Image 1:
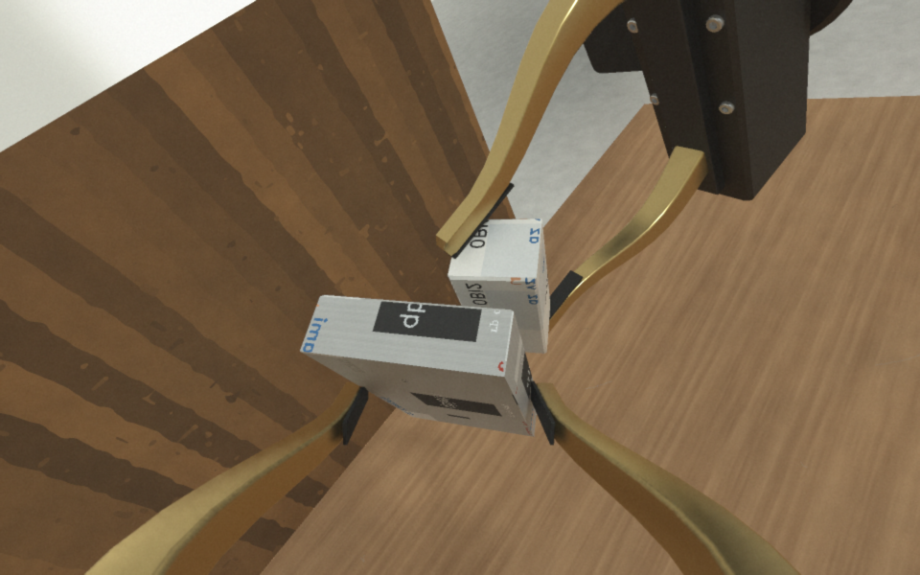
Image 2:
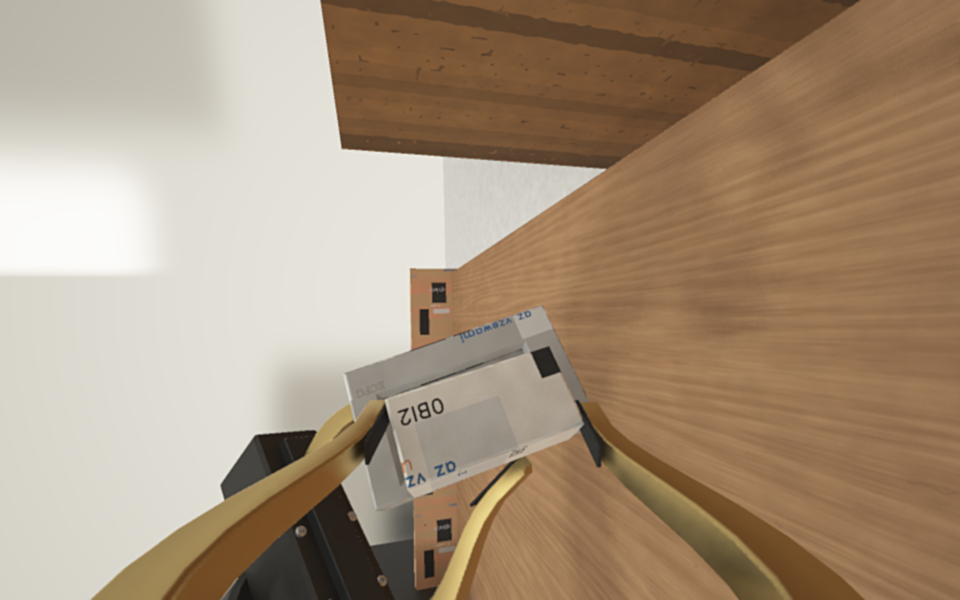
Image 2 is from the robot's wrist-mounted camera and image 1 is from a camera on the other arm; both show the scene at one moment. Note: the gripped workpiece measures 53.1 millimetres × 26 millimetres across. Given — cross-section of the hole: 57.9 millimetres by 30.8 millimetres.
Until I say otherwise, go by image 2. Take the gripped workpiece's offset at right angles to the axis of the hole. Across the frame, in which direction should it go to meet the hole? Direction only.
left
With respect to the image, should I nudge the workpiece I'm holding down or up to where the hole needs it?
up
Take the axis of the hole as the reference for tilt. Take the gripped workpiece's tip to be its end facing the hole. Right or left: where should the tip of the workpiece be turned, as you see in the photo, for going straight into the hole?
right
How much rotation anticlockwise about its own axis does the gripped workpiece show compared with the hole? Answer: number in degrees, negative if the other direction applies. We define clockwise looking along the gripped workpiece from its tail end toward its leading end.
-1
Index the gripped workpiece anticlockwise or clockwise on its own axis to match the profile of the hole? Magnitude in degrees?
Anticlockwise, 1°
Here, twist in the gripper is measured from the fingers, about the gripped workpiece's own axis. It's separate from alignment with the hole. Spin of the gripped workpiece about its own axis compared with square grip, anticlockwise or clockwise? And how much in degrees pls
Anticlockwise, 21°
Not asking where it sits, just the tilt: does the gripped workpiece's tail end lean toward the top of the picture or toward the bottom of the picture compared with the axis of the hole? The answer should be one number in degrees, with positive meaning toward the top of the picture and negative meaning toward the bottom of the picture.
+3
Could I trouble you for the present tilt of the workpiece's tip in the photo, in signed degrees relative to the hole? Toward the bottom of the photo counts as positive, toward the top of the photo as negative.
+3°
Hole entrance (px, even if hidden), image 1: (463, 355)
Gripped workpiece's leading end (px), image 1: (503, 321)
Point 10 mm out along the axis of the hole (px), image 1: (469, 327)
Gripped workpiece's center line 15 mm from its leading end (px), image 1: (508, 283)
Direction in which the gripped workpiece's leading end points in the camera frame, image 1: [-0.17, 0.85, -0.49]
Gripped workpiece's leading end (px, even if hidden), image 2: (481, 429)
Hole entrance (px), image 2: (467, 408)
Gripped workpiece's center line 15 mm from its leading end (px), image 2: (483, 417)
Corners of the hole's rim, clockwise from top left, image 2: (382, 397), (522, 346), (555, 419), (404, 479)
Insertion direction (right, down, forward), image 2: [0.00, 0.45, 0.90]
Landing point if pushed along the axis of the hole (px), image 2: (481, 435)
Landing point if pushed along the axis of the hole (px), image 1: (497, 360)
